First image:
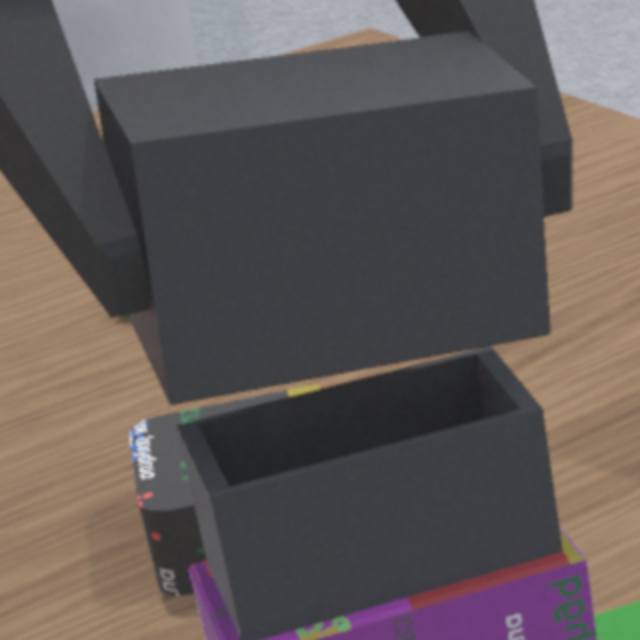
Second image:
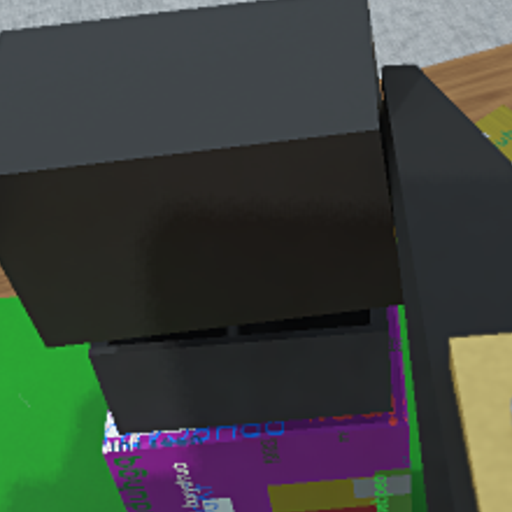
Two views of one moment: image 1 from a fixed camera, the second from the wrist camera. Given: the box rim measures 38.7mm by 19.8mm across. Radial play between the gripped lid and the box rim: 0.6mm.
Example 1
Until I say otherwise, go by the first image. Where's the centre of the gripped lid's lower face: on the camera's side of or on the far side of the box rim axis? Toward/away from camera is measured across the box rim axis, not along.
Far side

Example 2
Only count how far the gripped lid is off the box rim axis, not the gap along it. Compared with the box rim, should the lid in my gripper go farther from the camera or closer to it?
It should go closer to the camera.

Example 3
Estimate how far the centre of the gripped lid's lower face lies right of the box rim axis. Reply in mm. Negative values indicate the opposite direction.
-0.3

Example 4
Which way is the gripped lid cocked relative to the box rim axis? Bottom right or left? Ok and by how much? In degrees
Left, 4°

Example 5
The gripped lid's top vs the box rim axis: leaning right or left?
Right

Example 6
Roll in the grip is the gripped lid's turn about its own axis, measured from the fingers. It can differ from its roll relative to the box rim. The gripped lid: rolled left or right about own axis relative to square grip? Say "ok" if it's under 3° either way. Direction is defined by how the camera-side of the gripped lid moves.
ok

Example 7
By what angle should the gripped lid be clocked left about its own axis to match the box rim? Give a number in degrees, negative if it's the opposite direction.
0

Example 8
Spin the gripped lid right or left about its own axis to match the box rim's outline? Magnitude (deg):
0°

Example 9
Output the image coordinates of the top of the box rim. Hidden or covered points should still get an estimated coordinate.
[358, 416]

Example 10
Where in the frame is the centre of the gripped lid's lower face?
[339, 330]

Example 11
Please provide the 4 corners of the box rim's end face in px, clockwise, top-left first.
[176, 425], [490, 345], [543, 408], [209, 497]

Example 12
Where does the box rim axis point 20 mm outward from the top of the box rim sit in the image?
[329, 260]

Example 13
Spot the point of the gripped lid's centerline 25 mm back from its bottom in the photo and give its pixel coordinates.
[317, 123]

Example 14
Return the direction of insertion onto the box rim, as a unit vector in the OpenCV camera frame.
[0.07, 0.88, 0.46]

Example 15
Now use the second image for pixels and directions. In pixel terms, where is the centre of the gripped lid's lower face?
[230, 250]

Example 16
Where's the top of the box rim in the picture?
[242, 282]

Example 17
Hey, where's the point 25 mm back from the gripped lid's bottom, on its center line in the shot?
[185, 107]

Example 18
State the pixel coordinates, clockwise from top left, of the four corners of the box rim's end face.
[106, 237], [379, 217], [389, 330], [87, 355]

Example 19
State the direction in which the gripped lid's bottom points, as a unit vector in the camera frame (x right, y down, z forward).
[0.08, 0.72, 0.69]

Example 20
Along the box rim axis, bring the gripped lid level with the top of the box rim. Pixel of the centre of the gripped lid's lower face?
[240, 298]

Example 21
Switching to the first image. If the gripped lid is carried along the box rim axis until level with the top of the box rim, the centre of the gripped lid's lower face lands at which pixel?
[354, 407]

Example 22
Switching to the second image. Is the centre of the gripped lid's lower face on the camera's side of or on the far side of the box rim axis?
Camera's side

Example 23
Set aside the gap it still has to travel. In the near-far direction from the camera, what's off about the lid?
It's too near the camera.
